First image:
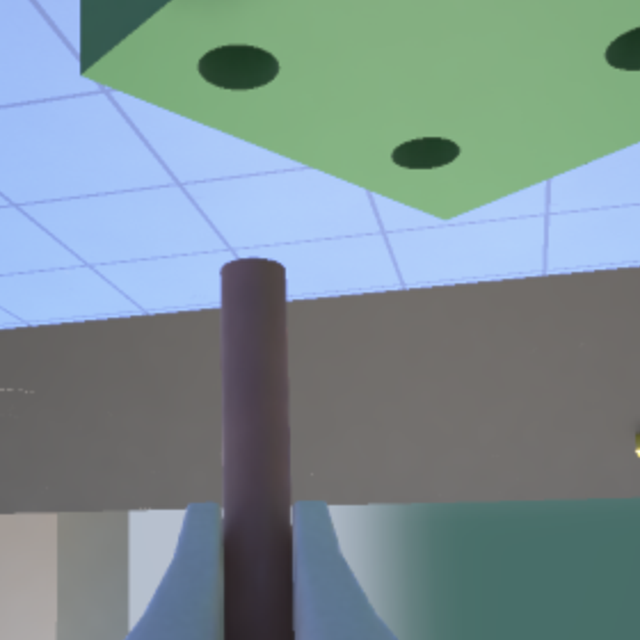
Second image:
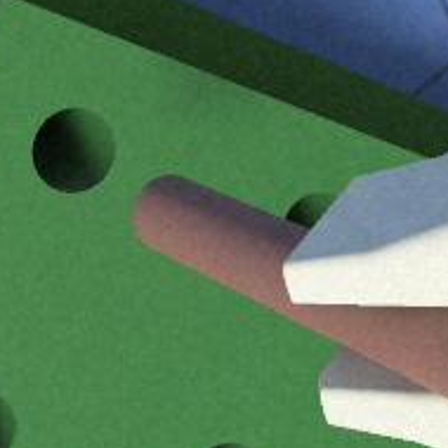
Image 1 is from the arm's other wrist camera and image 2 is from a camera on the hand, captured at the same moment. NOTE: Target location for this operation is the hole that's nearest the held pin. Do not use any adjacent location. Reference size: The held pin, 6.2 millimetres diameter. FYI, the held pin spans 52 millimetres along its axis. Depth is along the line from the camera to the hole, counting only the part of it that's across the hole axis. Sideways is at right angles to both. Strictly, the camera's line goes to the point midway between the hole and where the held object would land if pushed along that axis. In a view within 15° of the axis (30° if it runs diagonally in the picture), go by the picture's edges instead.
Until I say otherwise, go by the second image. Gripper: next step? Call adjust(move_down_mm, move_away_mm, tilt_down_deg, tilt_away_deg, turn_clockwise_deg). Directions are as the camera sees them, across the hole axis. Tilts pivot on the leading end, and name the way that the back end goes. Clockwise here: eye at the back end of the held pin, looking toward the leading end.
adjust(-1.0, -0.5, 2, -1, 0)
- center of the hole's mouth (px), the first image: [238, 68]
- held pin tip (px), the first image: [253, 270]
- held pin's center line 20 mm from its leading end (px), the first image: [256, 480]
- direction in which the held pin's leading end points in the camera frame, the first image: [-0.02, -0.99, 0.16]
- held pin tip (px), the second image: [167, 212]
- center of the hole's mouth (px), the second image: [74, 150]
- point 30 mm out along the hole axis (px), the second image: [225, 228]
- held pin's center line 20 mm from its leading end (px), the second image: [298, 272]
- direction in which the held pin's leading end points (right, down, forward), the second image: [-0.60, -0.25, 0.76]
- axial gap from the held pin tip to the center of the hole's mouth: 20.0 mm
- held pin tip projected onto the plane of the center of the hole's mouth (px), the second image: [73, 162]
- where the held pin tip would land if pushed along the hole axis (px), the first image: [249, 70]
